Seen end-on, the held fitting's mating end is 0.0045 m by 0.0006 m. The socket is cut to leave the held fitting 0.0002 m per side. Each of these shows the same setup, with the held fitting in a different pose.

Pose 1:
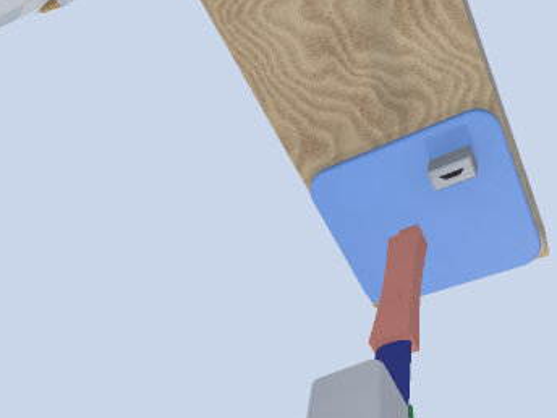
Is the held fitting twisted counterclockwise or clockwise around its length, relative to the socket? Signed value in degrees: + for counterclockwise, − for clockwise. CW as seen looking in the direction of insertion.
-1

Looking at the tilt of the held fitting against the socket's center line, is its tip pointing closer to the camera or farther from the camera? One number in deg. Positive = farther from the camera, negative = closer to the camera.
+1

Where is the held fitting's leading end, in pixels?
(409, 228)

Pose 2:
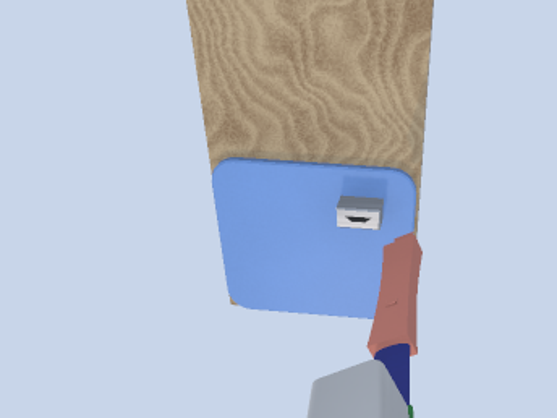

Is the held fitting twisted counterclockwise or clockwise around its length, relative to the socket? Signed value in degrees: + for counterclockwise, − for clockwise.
+26

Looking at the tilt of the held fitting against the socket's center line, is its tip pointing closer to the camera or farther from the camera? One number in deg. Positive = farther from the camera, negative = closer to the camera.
+1

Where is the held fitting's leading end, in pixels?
(404, 236)

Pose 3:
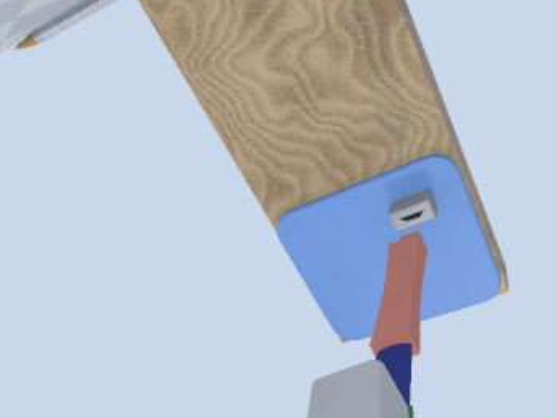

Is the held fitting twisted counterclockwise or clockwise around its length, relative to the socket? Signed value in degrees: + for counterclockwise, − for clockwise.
0

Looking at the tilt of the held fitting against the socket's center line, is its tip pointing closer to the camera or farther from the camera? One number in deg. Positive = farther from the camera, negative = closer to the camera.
0

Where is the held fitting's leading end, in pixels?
(410, 234)

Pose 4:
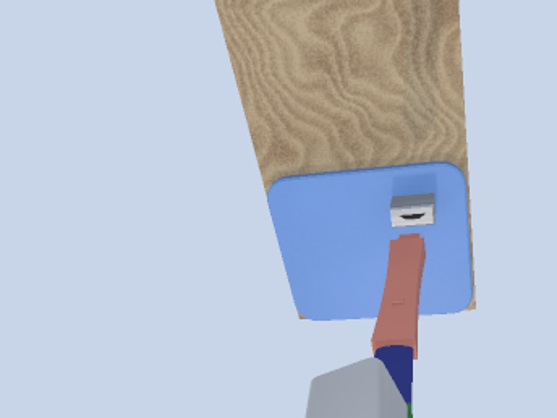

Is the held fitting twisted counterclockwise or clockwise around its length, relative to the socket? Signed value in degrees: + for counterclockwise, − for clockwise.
0

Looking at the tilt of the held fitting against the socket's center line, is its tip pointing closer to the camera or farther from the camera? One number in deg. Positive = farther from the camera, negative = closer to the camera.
0

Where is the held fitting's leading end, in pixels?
(409, 234)

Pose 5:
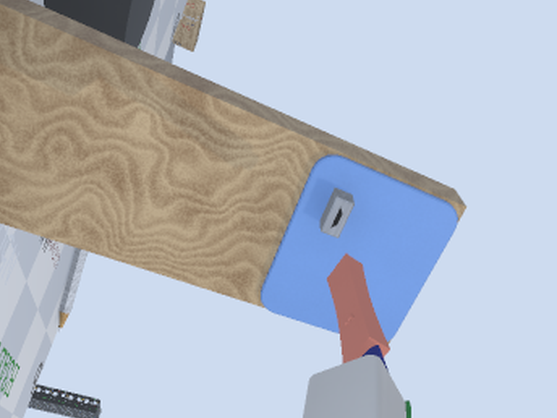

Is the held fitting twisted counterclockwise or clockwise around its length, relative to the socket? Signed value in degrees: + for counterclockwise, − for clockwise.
-13

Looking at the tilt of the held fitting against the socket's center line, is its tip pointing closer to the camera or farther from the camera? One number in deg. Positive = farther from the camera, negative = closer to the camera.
+3

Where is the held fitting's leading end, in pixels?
(341, 260)

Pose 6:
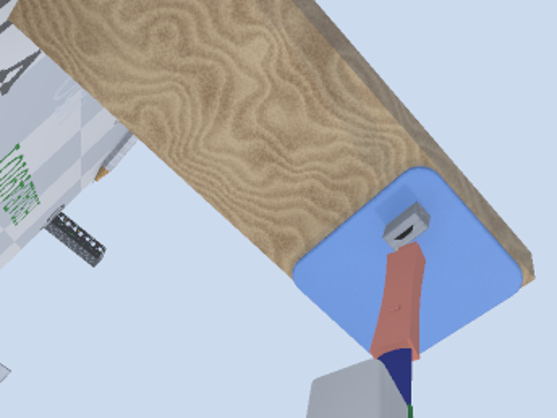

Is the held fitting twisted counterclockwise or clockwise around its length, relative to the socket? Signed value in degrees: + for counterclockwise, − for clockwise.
-19

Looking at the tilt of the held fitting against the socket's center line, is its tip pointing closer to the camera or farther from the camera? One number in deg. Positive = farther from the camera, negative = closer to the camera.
+2

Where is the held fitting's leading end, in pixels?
(408, 245)
